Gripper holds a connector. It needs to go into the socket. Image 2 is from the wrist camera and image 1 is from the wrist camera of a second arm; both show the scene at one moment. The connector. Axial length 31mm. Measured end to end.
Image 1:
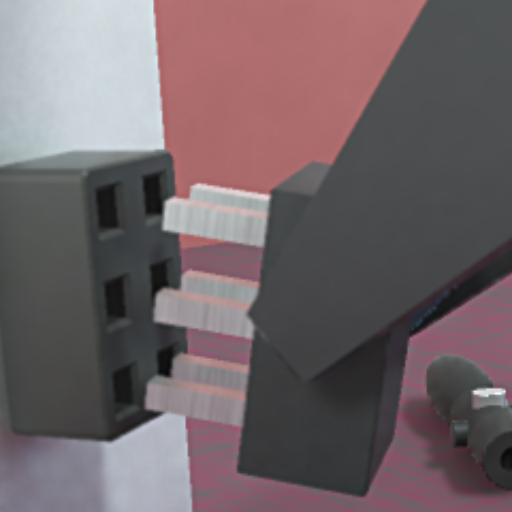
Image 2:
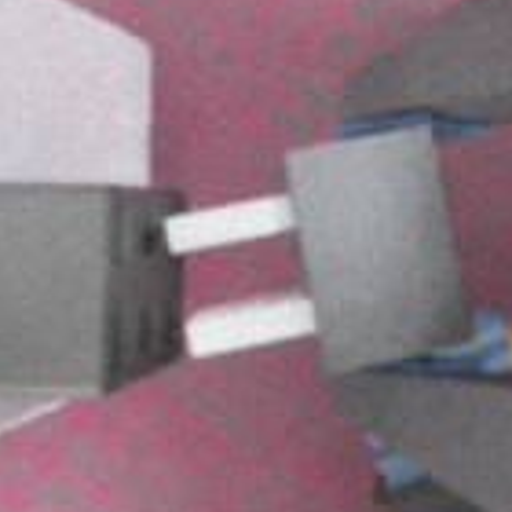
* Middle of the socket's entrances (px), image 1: (141, 293)
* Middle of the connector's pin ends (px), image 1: (172, 294)
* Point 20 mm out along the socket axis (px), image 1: (276, 298)
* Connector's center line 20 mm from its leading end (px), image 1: (317, 320)
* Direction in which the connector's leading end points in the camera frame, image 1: [-0.97, -0.19, 0.13]
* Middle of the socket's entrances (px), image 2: (149, 282)
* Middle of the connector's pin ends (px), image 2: (186, 283)
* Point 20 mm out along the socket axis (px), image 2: (309, 286)
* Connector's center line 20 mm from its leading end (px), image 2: (344, 251)
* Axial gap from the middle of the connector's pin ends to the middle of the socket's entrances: 5 mm
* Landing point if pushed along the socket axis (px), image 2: (149, 282)
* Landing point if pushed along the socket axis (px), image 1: (141, 293)

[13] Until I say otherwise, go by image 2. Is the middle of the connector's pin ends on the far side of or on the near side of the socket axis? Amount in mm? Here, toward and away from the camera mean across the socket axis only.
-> 0 mm

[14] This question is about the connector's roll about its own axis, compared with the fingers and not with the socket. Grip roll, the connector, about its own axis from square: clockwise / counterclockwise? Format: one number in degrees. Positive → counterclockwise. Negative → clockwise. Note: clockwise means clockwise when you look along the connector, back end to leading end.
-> +2

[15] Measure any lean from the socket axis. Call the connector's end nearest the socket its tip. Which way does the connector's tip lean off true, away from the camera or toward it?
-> Toward

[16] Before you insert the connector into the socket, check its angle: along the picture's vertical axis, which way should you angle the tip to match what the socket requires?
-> Up
